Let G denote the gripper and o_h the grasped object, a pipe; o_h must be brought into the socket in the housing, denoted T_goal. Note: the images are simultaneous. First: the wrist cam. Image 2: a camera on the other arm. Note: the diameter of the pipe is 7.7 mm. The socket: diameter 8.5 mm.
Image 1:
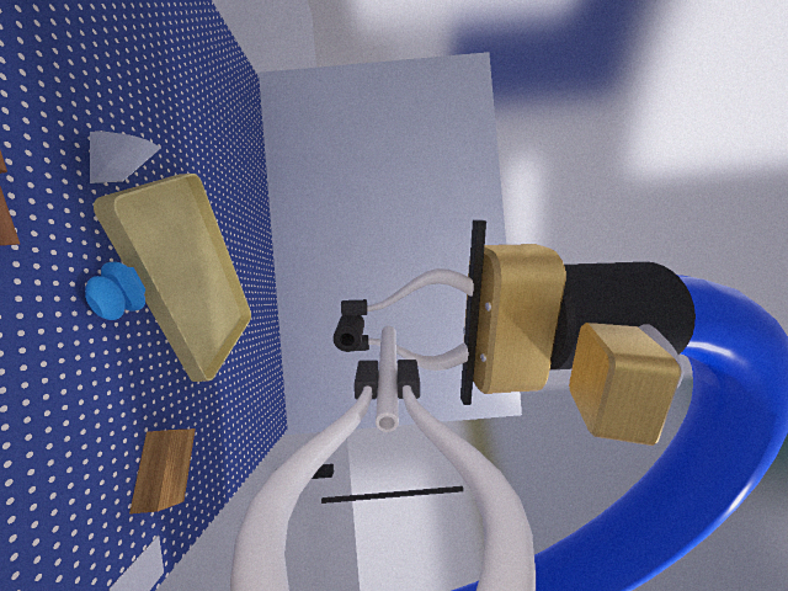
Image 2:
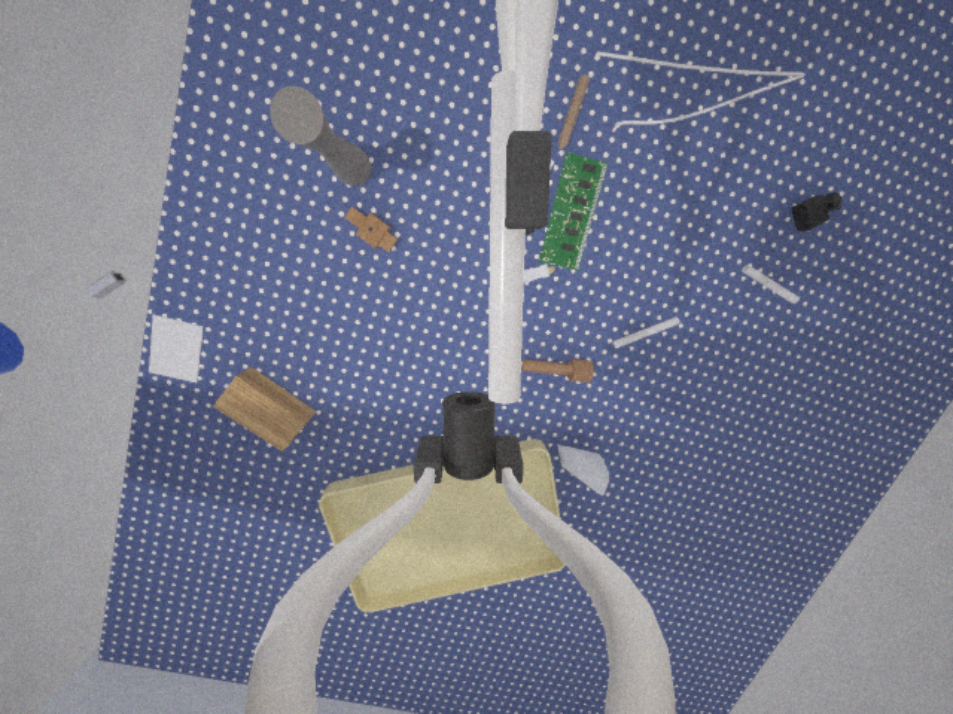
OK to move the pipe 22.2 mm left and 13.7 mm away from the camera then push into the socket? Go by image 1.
Yes. It's already straight, so go ahead.
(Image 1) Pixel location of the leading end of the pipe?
[388, 332]
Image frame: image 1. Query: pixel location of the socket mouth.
[347, 339]
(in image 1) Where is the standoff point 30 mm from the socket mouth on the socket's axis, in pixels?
[338, 368]
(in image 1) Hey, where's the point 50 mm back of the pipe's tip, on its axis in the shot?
[387, 389]
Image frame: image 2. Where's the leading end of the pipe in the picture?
[504, 397]
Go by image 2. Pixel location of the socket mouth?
[468, 400]
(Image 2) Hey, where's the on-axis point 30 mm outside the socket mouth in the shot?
[468, 305]
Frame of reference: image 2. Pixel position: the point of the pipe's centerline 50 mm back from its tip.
[508, 176]
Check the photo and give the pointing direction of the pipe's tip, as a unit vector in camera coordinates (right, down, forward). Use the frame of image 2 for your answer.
[0.00, 0.97, 0.25]
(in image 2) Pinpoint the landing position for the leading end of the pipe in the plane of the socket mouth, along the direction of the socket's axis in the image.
[503, 435]
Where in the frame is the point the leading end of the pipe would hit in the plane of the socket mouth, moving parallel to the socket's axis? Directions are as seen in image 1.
[388, 324]
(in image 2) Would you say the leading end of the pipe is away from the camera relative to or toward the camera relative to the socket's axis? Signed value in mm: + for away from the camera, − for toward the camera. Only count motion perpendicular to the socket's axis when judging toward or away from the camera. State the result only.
-24.2
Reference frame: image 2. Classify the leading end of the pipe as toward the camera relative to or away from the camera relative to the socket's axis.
Toward
